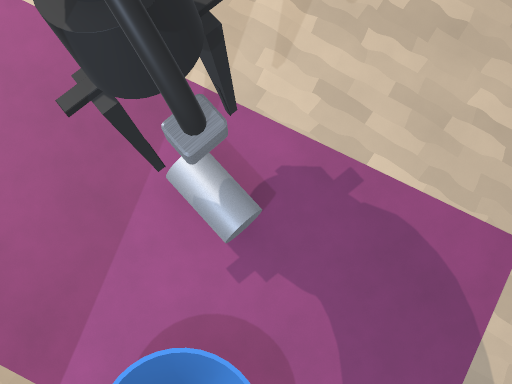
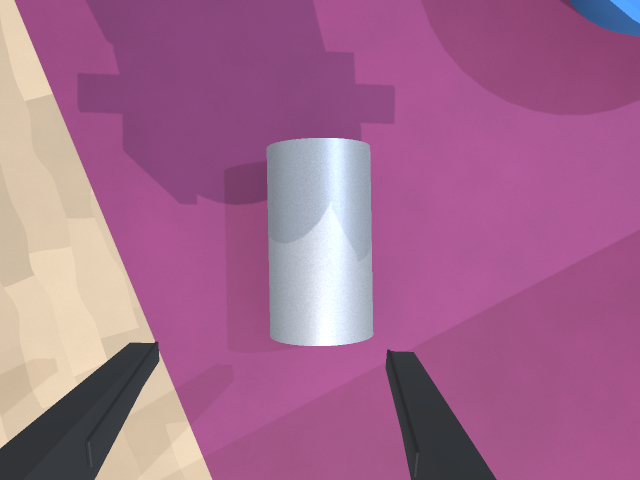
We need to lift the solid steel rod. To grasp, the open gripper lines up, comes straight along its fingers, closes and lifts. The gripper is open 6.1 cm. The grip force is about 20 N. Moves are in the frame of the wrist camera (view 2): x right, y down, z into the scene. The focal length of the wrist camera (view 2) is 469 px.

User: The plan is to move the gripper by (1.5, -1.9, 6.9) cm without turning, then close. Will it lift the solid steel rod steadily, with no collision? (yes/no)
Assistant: yes

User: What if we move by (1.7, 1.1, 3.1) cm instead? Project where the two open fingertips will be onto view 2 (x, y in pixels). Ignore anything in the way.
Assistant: (242, 361) and (424, 367)

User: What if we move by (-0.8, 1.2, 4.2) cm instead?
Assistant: (178, 356) and (348, 361)

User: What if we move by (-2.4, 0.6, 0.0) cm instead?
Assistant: (69, 374) and (297, 382)

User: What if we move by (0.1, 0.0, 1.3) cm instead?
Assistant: (176, 340) and (382, 347)
